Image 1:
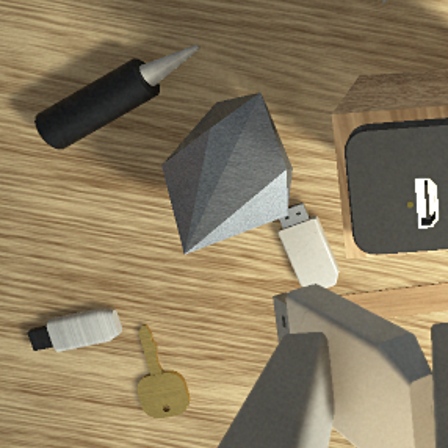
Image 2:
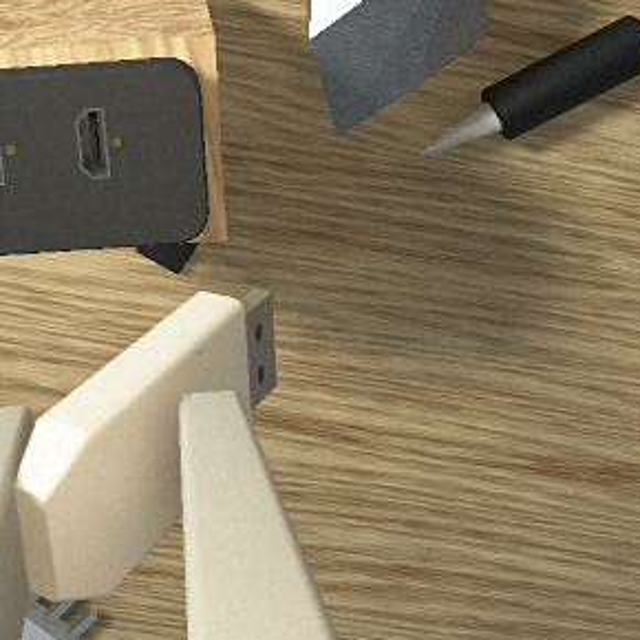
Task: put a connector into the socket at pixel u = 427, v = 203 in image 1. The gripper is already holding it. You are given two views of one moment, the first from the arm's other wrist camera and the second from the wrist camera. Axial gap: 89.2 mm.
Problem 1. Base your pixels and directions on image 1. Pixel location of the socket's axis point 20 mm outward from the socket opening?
(429,221)

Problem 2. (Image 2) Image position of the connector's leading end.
(260,334)

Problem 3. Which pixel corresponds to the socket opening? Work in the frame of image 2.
(92,143)

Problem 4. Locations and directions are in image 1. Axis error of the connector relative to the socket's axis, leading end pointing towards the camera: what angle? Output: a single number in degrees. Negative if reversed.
-11.0

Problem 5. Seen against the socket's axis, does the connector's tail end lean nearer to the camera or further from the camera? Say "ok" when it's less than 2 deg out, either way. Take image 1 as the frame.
Nearer

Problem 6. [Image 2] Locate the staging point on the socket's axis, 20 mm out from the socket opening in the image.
(85,172)

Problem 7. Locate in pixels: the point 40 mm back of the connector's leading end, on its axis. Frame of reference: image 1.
(402,405)

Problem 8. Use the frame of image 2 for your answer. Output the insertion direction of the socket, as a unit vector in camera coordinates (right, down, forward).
[-0.01, -0.29, 0.96]

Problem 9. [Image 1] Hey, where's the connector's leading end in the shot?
(287,327)

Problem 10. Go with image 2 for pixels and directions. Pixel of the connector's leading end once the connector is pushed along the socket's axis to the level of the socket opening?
(225,146)

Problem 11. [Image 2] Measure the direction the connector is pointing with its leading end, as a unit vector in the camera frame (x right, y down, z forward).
[0.54, -0.32, 0.78]

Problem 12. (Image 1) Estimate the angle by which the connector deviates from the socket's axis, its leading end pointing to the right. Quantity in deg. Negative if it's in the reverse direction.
-32.4

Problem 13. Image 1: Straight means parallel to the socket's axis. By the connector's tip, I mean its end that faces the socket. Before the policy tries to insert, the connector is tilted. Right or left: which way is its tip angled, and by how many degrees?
Left, 32.4 degrees

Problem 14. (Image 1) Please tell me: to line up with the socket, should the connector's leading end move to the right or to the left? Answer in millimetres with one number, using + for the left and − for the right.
-28.4

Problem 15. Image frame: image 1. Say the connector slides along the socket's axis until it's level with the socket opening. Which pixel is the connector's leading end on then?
(334,202)

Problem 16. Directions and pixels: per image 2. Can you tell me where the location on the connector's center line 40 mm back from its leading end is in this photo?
(72,510)

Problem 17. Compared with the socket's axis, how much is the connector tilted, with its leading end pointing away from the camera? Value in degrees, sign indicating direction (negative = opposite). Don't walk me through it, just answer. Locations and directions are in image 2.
-6.6
